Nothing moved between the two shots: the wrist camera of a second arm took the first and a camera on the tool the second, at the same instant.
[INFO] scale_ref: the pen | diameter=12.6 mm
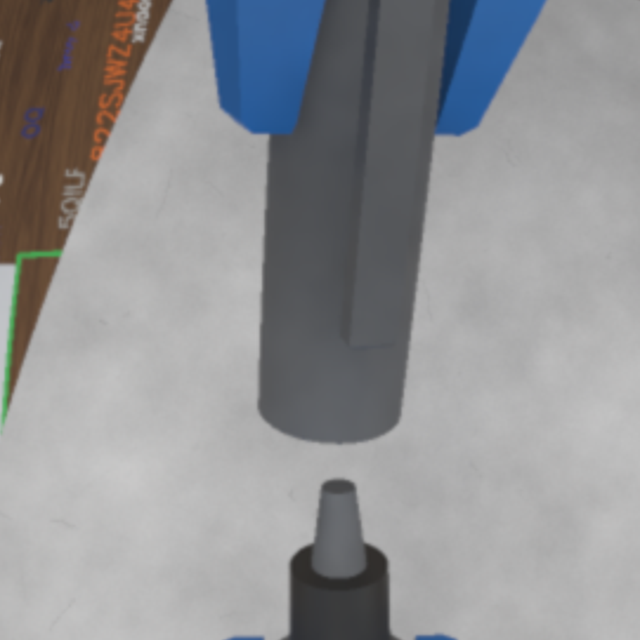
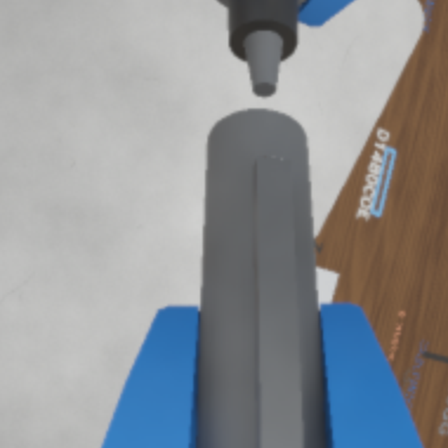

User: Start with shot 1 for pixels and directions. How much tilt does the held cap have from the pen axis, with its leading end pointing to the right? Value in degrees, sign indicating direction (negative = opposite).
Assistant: -4

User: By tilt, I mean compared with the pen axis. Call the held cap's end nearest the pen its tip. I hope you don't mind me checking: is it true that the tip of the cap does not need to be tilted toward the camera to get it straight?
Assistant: No

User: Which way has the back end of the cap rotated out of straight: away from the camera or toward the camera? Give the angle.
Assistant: Toward the camera, 7°

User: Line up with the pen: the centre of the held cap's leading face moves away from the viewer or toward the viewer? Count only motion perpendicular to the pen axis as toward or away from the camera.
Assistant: toward

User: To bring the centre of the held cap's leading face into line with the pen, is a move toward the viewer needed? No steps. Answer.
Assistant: yes
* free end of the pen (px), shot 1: [338, 486]
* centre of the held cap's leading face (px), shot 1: [329, 410]
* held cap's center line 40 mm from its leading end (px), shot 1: [360, 30]
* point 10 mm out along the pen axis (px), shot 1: [337, 398]
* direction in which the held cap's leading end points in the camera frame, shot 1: [-0.08, 0.84, 0.54]
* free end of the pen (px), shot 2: [264, 90]
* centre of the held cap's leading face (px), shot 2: [257, 142]
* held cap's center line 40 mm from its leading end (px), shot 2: [260, 380]
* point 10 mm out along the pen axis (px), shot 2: [265, 143]
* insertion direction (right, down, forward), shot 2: [-0.01, -0.86, 0.51]
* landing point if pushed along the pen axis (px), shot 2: [256, 104]
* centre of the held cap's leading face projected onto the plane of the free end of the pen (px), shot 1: [330, 471]
